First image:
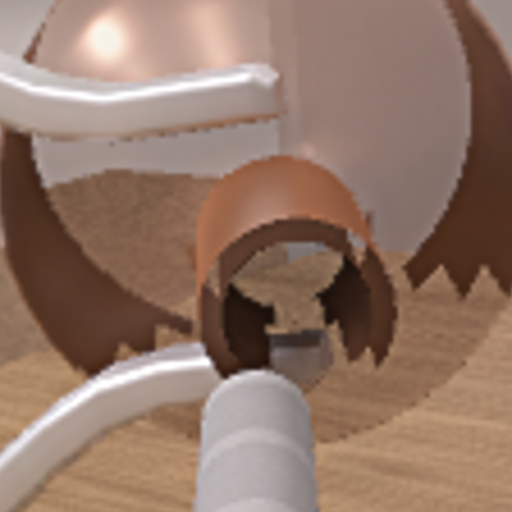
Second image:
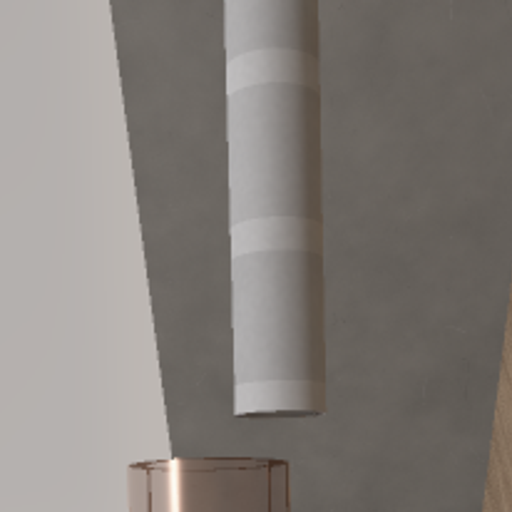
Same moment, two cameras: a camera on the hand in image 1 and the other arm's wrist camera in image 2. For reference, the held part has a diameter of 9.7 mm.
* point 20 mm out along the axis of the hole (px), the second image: [204, 283]
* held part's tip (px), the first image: [256, 422]
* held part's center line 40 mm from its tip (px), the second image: [271, 24]
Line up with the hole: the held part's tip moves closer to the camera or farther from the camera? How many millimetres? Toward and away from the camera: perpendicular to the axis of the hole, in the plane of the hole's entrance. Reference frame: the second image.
farther, 5.0 mm
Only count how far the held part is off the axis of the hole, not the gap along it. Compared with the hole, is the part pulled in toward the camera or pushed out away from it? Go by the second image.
Pulled in
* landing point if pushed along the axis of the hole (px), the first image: [254, 406]
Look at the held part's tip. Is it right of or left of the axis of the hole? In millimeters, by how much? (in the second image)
right, 8.0 mm
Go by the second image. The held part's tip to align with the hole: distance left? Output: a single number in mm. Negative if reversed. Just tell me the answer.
8.0
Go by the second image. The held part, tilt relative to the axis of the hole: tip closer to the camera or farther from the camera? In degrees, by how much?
farther, 2°
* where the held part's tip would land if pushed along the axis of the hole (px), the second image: [281, 459]
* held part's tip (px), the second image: [280, 414]
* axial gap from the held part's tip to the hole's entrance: 4.8 mm
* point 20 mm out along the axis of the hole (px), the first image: [312, 379]
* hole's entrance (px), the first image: [297, 315]
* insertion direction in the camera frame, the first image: [-0.08, -0.26, 0.96]
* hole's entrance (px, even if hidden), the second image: [208, 464]
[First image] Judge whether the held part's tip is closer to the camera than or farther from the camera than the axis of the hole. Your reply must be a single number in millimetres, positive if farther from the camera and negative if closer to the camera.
7.9
